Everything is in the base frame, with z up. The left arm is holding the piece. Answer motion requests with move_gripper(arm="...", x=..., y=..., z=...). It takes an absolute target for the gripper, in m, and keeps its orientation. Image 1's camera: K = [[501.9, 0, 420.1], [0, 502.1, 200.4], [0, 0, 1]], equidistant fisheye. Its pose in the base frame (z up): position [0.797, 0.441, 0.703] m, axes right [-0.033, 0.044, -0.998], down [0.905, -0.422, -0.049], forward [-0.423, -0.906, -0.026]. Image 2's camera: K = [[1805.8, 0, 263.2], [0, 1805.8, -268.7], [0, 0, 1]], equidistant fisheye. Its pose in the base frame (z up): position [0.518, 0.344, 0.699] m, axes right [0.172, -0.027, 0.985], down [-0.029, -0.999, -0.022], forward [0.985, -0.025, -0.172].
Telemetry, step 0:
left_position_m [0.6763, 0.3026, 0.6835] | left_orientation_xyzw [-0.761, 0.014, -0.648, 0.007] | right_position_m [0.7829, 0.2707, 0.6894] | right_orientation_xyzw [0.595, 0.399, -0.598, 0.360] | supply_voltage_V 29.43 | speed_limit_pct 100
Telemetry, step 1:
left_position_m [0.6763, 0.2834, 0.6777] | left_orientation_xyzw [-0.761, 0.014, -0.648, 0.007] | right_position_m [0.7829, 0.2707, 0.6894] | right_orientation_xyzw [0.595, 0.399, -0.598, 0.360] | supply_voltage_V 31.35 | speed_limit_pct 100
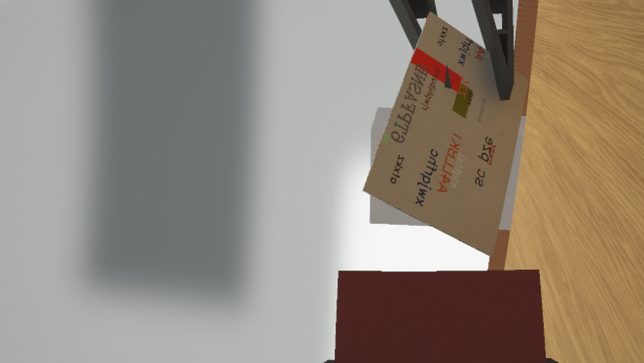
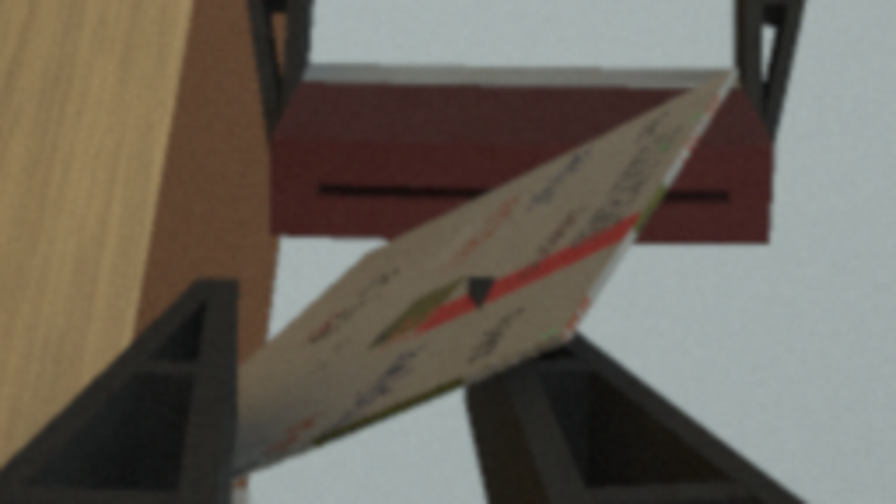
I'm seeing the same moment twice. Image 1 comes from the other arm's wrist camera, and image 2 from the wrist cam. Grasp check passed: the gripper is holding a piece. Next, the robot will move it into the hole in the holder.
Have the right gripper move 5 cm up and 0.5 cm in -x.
move_gripper(arm="right", x=0.7779, y=0.2707, z=0.7394)

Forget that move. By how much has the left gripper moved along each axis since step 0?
[0.0000, -0.0192, -0.0058]

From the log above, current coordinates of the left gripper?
[0.6763, 0.2834, 0.6777]

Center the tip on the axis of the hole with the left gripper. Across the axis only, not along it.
move_gripper(arm="left", x=0.6762, y=0.2756, z=0.6749)
